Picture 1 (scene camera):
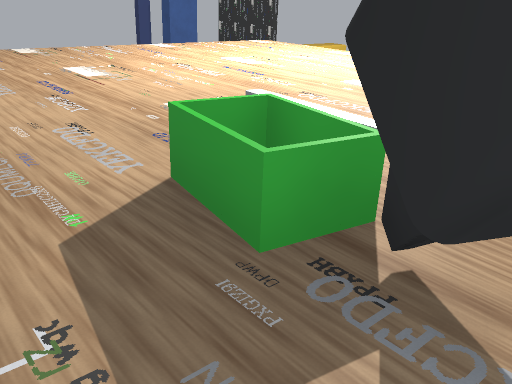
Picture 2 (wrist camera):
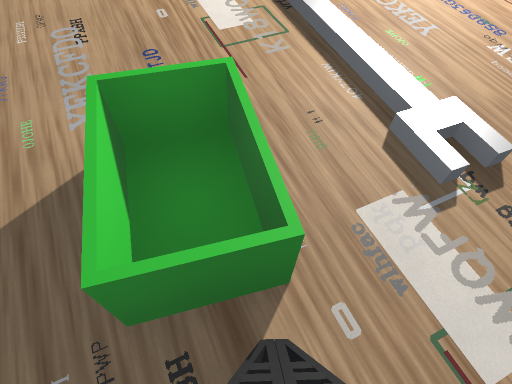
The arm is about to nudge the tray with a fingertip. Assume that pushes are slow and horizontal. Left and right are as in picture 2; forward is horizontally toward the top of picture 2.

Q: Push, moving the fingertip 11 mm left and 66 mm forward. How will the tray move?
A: It slides, and turns counterclockwise by about 25° (seen from above).

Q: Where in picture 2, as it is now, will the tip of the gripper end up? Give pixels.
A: (245, 195)

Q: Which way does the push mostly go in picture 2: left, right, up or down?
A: up
